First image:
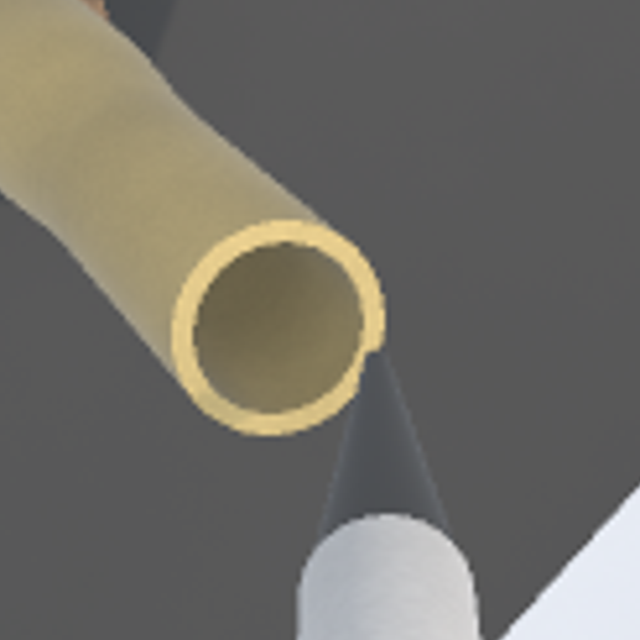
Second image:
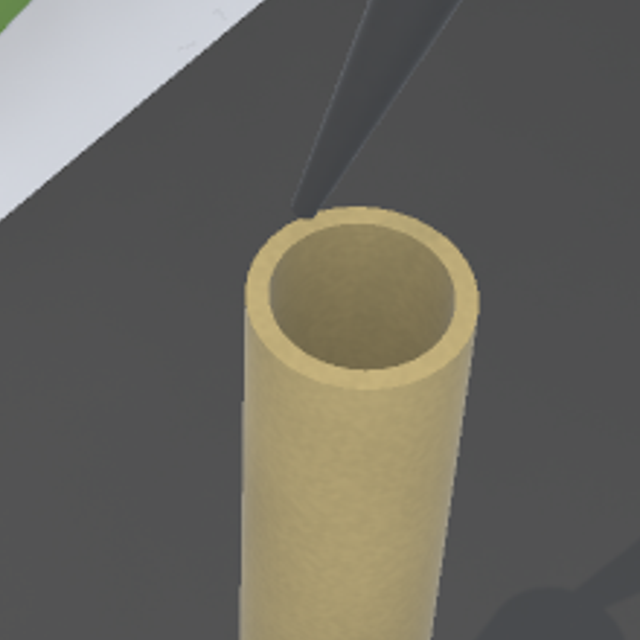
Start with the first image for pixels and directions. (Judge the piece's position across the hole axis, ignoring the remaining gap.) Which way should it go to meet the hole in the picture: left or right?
Left

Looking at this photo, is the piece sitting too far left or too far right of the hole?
It's sitting too far right.

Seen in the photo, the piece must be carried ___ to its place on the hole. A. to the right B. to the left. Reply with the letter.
B

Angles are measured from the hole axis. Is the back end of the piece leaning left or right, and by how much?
Left, 18°

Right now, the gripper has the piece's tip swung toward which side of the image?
Right
